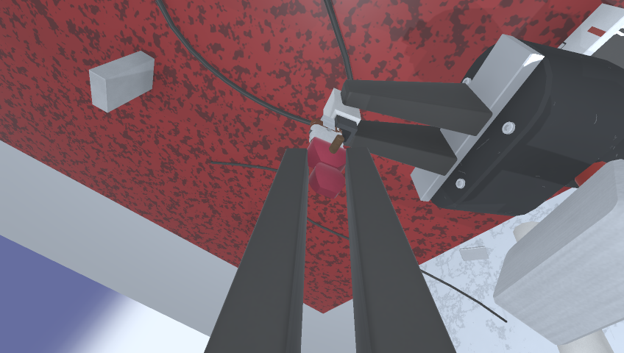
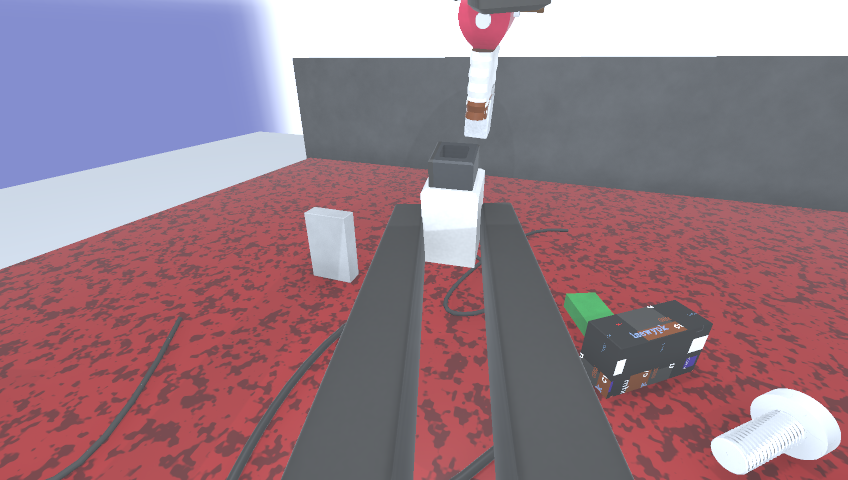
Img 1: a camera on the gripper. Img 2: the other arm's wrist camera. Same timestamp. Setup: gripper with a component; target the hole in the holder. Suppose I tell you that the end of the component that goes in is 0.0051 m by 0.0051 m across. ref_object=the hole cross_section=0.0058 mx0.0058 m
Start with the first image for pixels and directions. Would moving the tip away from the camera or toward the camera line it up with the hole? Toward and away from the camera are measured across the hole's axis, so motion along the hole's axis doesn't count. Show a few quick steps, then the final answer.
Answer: The first image: tip at x=326, y=121, hole at x=342, y=135
The second image: tip at x=477, y=133, hole at x=454, y=151
Let g be the gap along the axis, d the offset away from the first image's camera, and s the offset to the right in the first image
s ≈ -6.3 mm
In the first image it looks -6.0 mm out along the axis: 0.58 g + 0.81 d + 0.04 s = -6.0
In the second image it looks 3.9 mm out along the axis: 0.9 g - 0.13 d - 0.42 s = 3.9
Solving: g = 0.3 mm, d = -7.3 mm
Final answer: away
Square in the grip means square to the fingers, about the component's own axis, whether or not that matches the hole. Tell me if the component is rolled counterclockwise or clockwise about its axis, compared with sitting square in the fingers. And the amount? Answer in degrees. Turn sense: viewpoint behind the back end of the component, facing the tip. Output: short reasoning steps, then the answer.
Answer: Across its tip, its midline runs from x=320, y=119 to x=331, y=124
Square in the fingers, that would run from x=319, y=121 to x=332, y=121
So it's rolled about 27° clockwise
Final answer: 27° clockwise
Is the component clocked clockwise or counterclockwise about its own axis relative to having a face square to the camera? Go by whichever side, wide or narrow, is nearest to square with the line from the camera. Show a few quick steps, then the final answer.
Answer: Across its tip, its midline runs from x=320, y=119 to x=331, y=124
Square to the camera, that would run from x=319, y=121 to x=332, y=121
So it's rolled about 27° clockwise
Final answer: clockwise
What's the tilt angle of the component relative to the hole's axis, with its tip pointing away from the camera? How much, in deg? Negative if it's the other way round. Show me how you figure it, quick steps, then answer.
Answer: If it were straight, the component would be seen about 32° from end-on
It's seen about 29° from end-on
Its back end leans 32 - 29 = 3° toward the camera, so its tip points away from the camera
Final answer: 3
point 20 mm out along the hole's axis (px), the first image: x=345, y=167
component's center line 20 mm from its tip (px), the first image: x=326, y=150
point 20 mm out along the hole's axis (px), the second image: x=455, y=44
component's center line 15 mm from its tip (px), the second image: x=484, y=60
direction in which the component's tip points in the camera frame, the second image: [-0.01, 0.78, 0.63]
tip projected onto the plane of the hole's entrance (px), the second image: x=476, y=134
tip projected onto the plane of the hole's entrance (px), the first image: x=326, y=121
